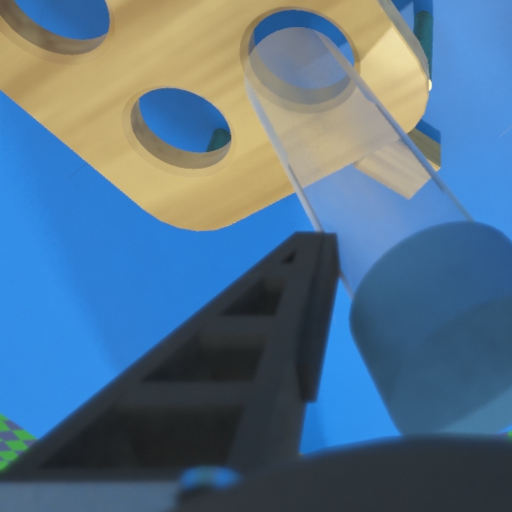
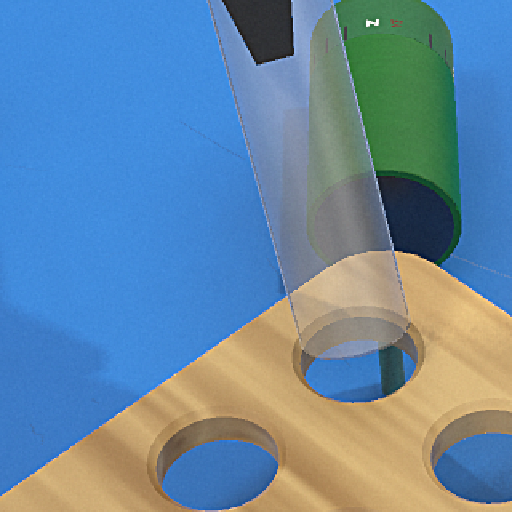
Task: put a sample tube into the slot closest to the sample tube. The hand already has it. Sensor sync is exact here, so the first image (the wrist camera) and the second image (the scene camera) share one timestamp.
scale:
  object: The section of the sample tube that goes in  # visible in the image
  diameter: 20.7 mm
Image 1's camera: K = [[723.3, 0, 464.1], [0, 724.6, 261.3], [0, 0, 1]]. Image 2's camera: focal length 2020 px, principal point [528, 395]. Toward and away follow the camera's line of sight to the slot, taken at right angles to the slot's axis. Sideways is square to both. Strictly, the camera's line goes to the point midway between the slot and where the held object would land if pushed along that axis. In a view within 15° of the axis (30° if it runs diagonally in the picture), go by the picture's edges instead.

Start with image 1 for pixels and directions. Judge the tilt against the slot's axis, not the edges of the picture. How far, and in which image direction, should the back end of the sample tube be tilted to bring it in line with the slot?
20.6° to the left

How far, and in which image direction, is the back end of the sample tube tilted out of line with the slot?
20.6° to the right

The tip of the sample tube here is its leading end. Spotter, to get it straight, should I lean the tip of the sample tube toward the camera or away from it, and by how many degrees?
Toward the camera, 13.9°
